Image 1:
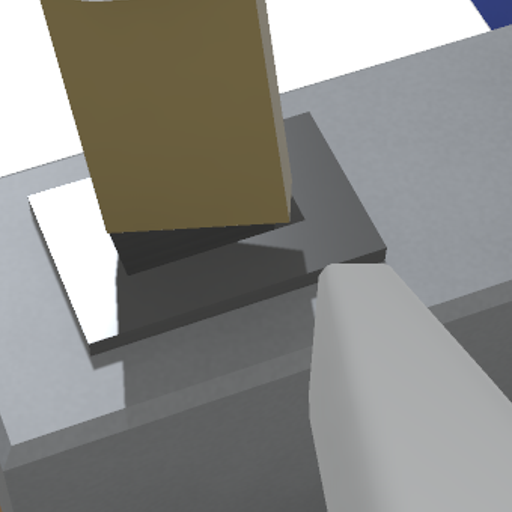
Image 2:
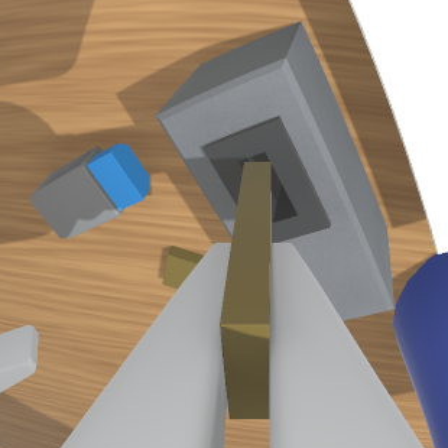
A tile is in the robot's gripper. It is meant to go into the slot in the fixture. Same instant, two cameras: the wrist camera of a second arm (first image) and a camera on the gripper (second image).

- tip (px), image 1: (199, 207)
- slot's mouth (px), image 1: (204, 221)
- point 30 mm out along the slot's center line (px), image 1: (203, 11)
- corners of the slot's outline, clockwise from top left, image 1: (104, 223), (278, 169), (305, 220), (127, 276)
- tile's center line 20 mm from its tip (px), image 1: (165, 50)
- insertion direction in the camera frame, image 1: [0.02, 0.54, 0.84]
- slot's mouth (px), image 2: (268, 189)
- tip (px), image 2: (258, 197)
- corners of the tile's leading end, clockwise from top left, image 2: (244, 161), (270, 161), (270, 231), (246, 231)
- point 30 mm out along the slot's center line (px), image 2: (248, 268)
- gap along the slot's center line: 5 mm
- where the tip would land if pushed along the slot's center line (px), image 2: (261, 187)
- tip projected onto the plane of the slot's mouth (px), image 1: (200, 236)
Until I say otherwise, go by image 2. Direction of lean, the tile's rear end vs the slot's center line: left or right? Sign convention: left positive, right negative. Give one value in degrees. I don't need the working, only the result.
-5.1
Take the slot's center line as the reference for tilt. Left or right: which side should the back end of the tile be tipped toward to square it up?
Left
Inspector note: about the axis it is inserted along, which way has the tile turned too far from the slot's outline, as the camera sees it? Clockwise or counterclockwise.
clockwise
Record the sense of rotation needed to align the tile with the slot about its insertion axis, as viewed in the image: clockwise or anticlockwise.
anticlockwise
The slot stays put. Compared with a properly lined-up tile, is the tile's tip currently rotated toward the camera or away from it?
The tip is rotated 10.6° away from the camera.
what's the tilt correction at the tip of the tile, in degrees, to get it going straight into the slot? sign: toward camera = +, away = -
+10.6°
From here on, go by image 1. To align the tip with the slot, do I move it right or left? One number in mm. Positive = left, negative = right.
-1
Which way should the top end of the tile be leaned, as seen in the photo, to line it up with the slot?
Right
